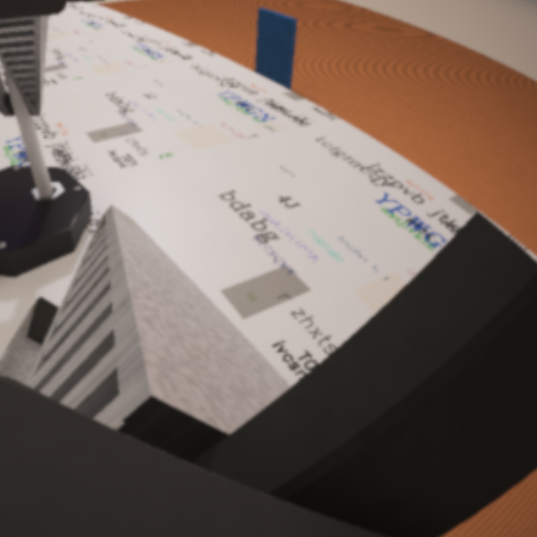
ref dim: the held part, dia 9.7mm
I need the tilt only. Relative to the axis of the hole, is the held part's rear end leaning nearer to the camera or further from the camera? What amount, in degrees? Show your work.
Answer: If it were straight, the held part would be seen about 58° from end-on
It's seen about 56° from end-on
Its rear end leans 58 - 56 = 2° nearer to the camera, so its bottom points further from the camera
So: Nearer, 2°
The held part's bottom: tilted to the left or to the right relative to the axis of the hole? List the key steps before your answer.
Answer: Bottom at [46, 192]
50 mm back along its center line: [27, 127]
If it were straight, that would be at [33, 123]
The difference has a component of 7.2 px to the left
At about 1.66 px/mm, that's 7.2 / 1.66 = 4.3 mm
Its rear end leans asin(4.3 / 50) = 5° that way, so its bottom points to the right
So: Right
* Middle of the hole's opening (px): [47, 190]
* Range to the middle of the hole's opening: 32.1 cm
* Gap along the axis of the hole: 1.7 mm
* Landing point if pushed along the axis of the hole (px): [46, 194]
